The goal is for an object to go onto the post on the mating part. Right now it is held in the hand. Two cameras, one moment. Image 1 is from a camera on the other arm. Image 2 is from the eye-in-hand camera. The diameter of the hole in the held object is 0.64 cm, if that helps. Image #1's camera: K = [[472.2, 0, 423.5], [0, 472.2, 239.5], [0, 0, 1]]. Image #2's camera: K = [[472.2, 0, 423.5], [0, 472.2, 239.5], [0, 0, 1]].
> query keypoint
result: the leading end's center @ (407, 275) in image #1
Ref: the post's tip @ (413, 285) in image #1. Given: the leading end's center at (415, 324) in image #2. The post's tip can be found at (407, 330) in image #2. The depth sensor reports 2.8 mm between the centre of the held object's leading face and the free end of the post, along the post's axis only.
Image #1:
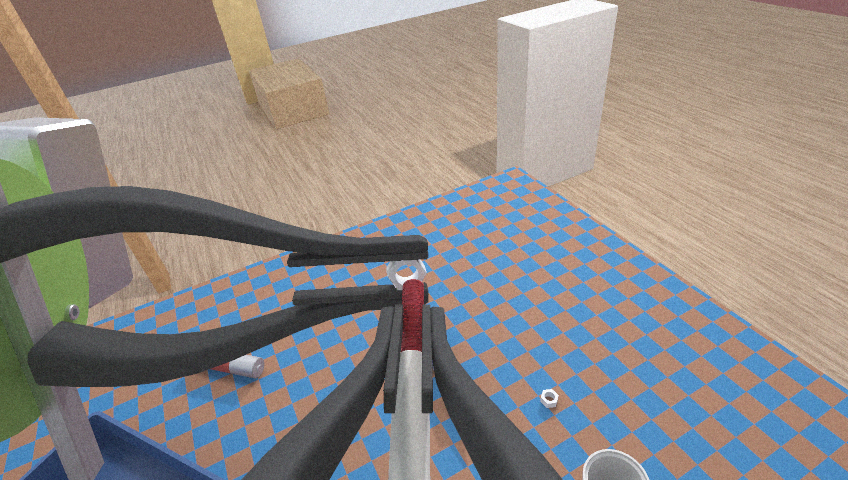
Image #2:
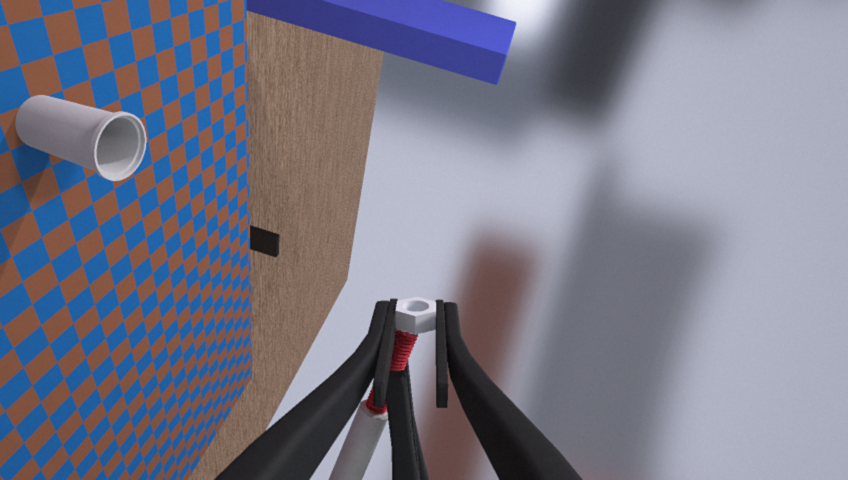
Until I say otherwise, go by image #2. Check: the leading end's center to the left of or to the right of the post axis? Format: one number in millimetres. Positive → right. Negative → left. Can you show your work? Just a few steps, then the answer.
Leading end at (415, 324), post at (407, 330)
Gap along the axis ≈ 2.8 mm
Pushed straight on, it lands at (411, 334)
Its miss has a component of 5.0 px right
Scale that way ≈ 4.0 px/mm
Offset = 5.0 / 4.0 = 1.2 mm
Answer: +1.2
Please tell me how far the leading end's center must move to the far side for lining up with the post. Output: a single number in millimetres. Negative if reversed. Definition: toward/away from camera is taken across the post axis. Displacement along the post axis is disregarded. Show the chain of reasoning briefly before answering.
Image #2: leading end at (415, 324), post at (407, 330)
Image #1: leading end at (407, 275), post at (413, 285)
Let g be the gap along the axis, d the offset away from image #2's camera, and s the offset to the right in image #2
s ≈ 1.3 mm
In image #2 it looks 2.1 mm out along the axis: 0.94 g + 0.35 d = 2.1
In image #1 it looks -1.8 mm across the axis (right is positive): 0.99 d - 0.14 s = -1.8
Solving: g = 2.8 mm, d = -1.6 mm
Answer: +1.6
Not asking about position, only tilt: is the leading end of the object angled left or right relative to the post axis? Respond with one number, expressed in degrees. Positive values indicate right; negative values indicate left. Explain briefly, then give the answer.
Leading end at (415, 324)
10 mm back along its center line: (416, 287)
If it were straight, that would be at (431, 288)
The difference has a component of 14.1 px left
At about 4.12 px/mm, that's 14.1 / 4.12 = 3.4 mm
Its tail end leans asin(3.4 / 10) = 20° that way, so its leading end points right
Answer: +20
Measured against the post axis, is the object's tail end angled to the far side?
no
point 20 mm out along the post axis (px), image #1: (414, 235)
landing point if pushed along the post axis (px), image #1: (406, 282)
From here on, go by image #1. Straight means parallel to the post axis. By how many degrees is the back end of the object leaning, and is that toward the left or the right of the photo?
6°, toward the left.
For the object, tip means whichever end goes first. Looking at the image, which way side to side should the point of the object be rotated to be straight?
Left
